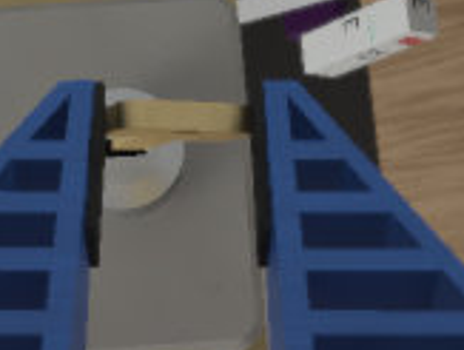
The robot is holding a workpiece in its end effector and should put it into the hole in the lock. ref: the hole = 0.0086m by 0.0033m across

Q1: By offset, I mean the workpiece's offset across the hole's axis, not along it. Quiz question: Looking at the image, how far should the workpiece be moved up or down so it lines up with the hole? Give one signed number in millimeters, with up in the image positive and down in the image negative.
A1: +1.4 mm
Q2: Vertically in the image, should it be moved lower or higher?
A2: Higher
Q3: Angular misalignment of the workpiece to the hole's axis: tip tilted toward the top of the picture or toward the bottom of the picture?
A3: up
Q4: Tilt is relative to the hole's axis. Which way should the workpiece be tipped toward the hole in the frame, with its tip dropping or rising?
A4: dropping
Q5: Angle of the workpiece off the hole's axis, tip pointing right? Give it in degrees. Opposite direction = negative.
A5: -14
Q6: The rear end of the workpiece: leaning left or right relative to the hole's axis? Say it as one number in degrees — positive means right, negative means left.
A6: 14
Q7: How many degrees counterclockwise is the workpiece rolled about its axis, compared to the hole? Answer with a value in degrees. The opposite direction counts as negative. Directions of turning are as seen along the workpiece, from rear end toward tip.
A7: -4
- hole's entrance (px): (122, 147)
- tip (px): (119, 141)
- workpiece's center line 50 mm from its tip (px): (190, 116)
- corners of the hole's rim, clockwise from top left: (98, 140), (145, 137), (146, 155), (99, 158)
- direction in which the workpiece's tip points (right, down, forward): [-0.25, 0.11, 0.96]
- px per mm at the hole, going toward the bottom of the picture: 5.3
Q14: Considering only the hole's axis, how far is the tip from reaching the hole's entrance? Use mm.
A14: Can't tell exactly from nearly end-on: probably 0 to 17 mm. A look from the side would help.
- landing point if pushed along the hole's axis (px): (122, 155)
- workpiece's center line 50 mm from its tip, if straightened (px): (101, 55)
